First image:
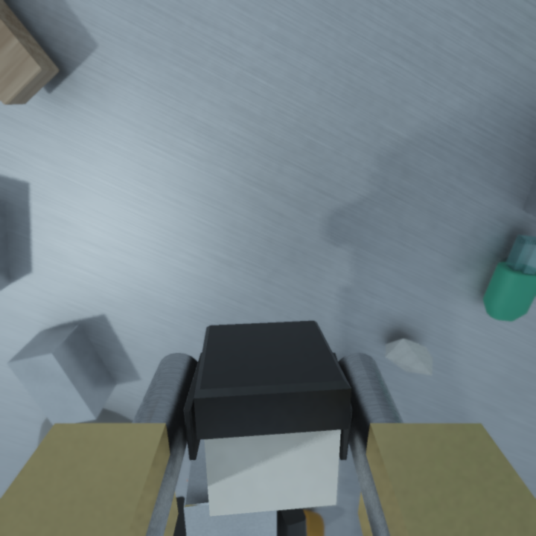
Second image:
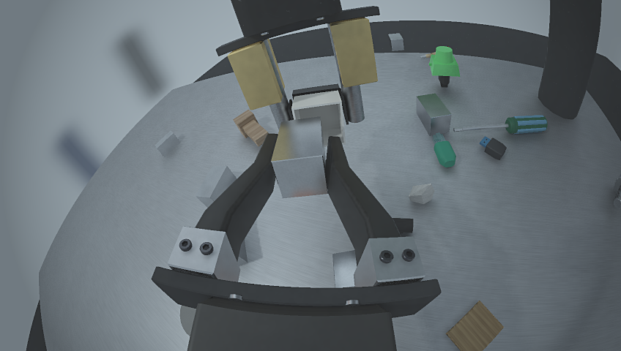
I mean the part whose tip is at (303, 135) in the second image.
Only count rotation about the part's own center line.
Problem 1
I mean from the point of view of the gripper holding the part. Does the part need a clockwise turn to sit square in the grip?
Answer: yes
